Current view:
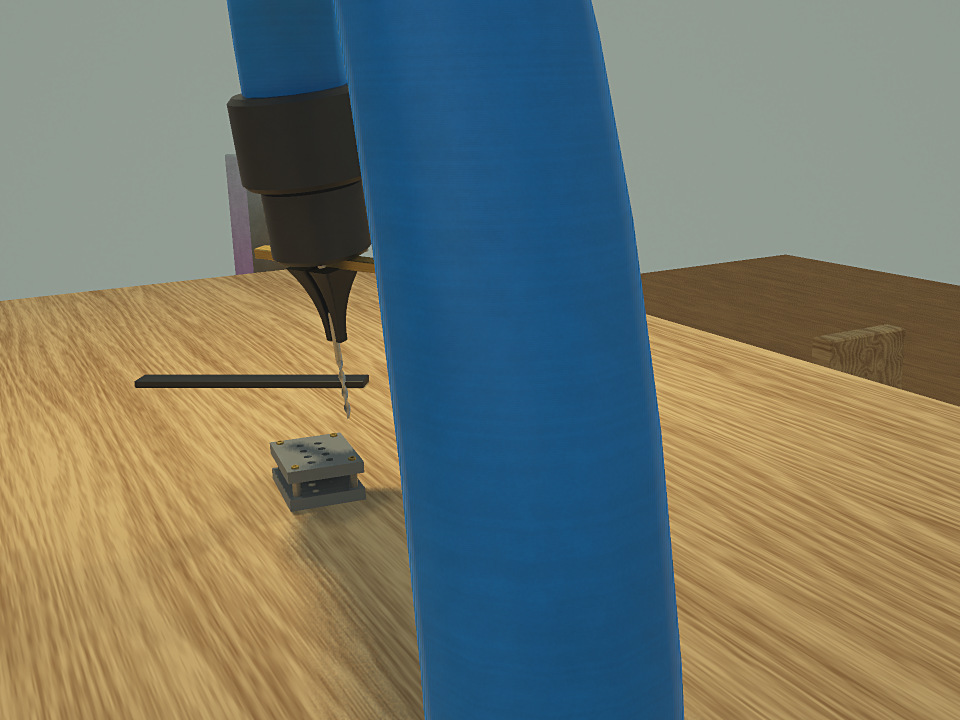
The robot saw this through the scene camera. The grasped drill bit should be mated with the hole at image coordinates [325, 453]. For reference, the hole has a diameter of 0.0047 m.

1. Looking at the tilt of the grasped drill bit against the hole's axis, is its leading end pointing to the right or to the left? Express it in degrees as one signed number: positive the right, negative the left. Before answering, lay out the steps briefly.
Leading end at (348, 417)
50 mm back along its center line: (335, 339)
If it were straight, that would be at (343, 336)
The difference has a component of 7.9 px to the left
At about 1.71 px/mm, that's 7.9 / 1.71 = 4.6 mm
Its top leans asin(4.6 / 50) = 5° that way, so its leading end points to the right
So: 5

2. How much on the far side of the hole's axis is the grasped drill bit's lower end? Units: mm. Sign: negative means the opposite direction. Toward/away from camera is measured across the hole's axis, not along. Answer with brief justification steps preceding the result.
Leading end at (348, 417), hole at (325, 453)
Gap along the axis ≈ 18.4 mm
Pushed straight in, it lands at (350, 446)
Its miss has a component of 5.7 px further from the camera
Scale that way ≈ 0.54 px/mm
Offset = 5.7 / 0.54 = 10.6 mm
So: 10.6
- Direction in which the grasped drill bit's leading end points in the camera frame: [0.11, 0.93, 0.35]
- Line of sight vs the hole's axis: 71°
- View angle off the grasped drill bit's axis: 68°
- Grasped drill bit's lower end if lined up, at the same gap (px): (323, 424)
